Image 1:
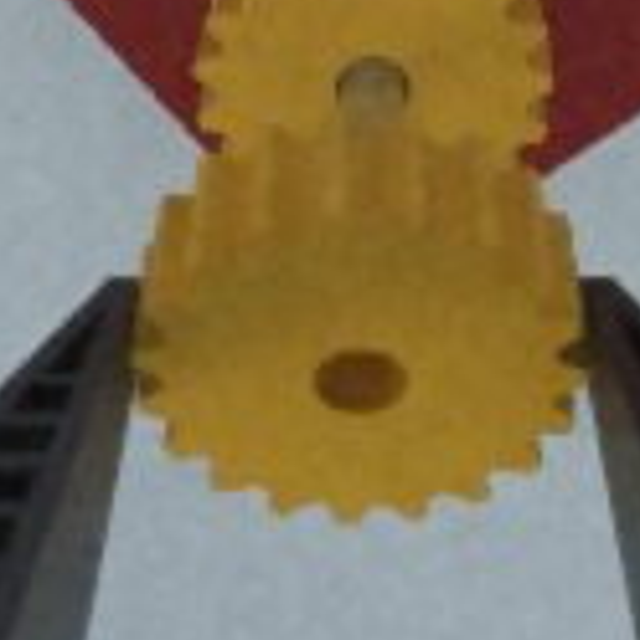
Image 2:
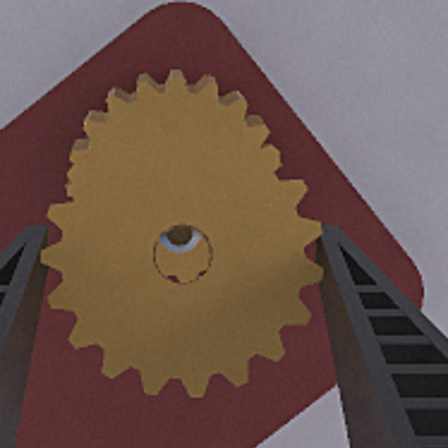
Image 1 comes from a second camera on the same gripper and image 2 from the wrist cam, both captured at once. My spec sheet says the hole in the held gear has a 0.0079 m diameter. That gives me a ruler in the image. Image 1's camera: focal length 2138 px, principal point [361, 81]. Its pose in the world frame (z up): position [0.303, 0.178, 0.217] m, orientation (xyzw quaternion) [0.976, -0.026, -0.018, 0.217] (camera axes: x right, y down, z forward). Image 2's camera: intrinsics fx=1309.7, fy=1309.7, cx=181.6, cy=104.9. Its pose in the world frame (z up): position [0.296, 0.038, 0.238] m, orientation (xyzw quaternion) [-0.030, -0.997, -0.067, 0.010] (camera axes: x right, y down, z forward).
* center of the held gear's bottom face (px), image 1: [360, 271]
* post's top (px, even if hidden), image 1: [365, 263]
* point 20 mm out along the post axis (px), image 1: [359, 387]
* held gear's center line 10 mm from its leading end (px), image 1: [360, 356]
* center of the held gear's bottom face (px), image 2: [182, 255]
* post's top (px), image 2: [179, 233]
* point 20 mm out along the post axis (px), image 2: [183, 268]
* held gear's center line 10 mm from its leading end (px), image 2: [182, 254]
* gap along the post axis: 5 mm
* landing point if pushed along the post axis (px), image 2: [181, 246]
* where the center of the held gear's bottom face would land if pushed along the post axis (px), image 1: [361, 243]
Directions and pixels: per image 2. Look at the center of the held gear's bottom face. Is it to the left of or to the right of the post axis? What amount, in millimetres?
0 mm
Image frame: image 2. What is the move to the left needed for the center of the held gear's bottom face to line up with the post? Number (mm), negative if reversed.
0
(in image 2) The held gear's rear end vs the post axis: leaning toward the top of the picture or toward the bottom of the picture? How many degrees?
15° up
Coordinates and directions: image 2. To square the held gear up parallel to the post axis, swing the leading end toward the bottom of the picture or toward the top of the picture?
up
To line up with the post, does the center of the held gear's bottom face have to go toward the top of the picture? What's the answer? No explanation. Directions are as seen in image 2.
yes
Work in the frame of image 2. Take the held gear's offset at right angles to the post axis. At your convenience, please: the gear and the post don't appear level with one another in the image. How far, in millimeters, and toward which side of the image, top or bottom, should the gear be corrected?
Toward the top, 2 mm
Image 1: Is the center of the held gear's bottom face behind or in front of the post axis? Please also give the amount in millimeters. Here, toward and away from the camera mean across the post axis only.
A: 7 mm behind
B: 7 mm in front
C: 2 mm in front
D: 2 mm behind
C
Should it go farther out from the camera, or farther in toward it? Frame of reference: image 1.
Farther out from the camera, 2 mm.
